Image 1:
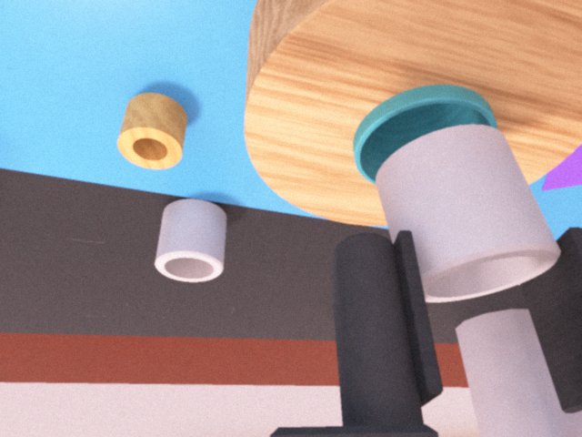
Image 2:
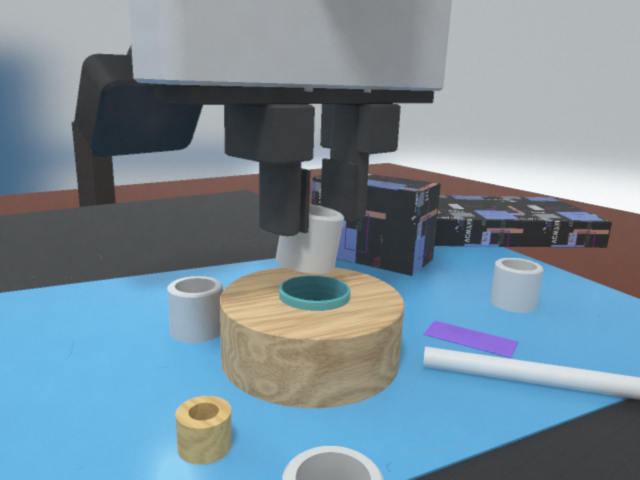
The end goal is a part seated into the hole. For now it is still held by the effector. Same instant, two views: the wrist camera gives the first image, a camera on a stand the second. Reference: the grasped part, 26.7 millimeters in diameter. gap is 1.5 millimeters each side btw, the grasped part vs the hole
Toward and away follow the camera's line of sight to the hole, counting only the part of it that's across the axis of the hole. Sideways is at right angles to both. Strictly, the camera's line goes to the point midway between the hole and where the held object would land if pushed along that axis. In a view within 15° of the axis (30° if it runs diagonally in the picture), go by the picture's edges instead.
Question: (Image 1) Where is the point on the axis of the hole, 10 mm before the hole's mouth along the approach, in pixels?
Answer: (432, 186)
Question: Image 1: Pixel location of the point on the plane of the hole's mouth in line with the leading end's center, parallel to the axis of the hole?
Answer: (429, 132)
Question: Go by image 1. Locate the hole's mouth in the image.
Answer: (424, 151)
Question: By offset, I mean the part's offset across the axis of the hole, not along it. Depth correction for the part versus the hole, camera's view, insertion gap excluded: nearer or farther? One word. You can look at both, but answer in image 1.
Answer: farther
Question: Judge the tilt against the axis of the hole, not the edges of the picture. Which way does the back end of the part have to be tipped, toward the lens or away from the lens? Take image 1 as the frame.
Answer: Toward the lens
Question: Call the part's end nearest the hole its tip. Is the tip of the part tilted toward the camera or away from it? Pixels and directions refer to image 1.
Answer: toward
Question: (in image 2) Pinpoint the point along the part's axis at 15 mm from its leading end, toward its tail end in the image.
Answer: (310, 231)
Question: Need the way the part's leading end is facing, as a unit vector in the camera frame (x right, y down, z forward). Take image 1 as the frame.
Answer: [-0.14, -0.87, 0.47]
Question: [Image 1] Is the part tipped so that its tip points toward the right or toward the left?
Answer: Its tip points toward the left.
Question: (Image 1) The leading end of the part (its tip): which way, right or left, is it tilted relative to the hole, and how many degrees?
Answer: Left, 5°
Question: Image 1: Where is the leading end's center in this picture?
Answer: (439, 167)
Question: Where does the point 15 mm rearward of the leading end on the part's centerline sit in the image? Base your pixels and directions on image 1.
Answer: (463, 231)
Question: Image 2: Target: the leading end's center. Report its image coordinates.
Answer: (304, 263)
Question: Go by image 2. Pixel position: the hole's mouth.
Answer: (314, 287)
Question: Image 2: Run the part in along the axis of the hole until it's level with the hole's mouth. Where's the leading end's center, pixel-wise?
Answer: (304, 283)
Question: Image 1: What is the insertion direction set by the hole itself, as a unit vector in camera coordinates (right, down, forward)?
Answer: [-0.02, -0.84, 0.54]
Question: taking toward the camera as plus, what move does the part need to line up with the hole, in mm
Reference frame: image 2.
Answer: +4 mm
